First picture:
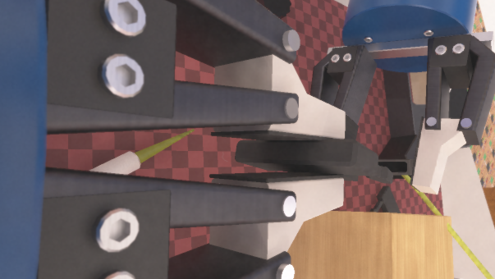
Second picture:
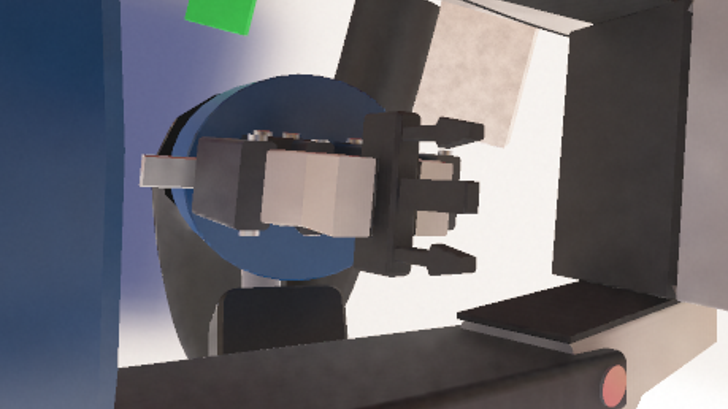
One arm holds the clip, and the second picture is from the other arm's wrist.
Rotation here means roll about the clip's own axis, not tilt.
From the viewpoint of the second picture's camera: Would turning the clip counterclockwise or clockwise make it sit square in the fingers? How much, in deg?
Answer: 0°
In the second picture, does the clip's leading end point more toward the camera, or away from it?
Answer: toward
